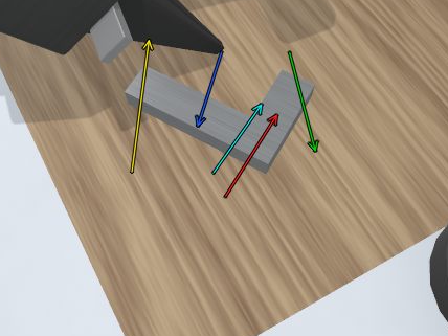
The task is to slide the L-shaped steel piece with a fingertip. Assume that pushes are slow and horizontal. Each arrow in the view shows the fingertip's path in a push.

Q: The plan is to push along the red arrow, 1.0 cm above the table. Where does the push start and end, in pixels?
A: From (225, 196) to (276, 115)

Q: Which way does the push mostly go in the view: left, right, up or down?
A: up

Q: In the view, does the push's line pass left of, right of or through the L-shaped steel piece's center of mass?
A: Right of it

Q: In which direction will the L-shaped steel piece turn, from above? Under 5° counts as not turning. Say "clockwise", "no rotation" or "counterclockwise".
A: counterclockwise
